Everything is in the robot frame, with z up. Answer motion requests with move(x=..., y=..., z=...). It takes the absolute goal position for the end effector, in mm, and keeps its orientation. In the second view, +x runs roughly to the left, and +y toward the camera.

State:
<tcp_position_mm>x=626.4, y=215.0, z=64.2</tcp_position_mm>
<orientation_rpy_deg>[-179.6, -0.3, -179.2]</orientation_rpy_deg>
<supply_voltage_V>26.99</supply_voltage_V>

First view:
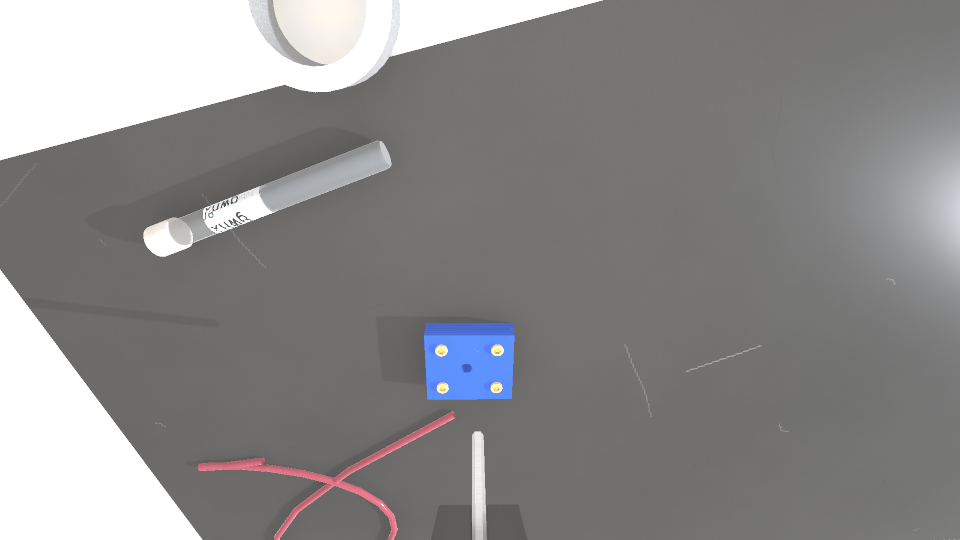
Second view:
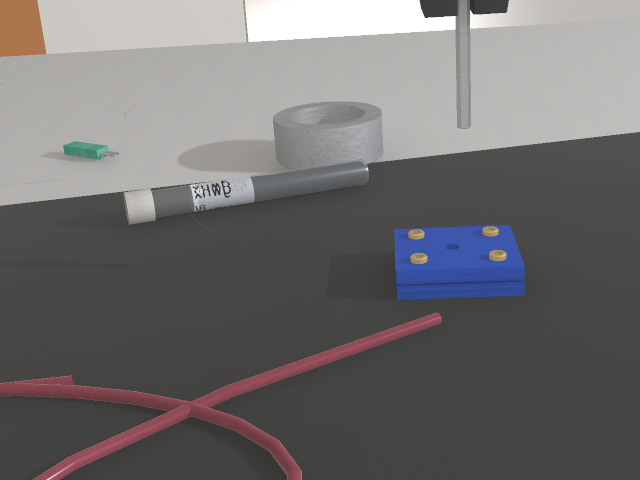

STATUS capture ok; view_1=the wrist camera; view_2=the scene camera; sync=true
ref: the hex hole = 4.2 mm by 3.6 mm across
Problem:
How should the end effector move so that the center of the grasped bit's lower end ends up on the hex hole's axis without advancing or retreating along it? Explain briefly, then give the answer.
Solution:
Now at x=626.4, y=215.0, z=64.2
Move by x=3.3, y=0.2, z=0.0
x: 626.4 + 3.3 = 629.7
y: 215.0 + 0.2 = 215.2
z: 64.2 + 0.0 = 64.2
=> move(x=629.7, y=215.2, z=64.2)
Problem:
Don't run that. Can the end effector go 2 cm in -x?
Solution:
move(x=606.4, y=215.0, z=64.2)
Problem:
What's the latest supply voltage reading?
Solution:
26.99 V
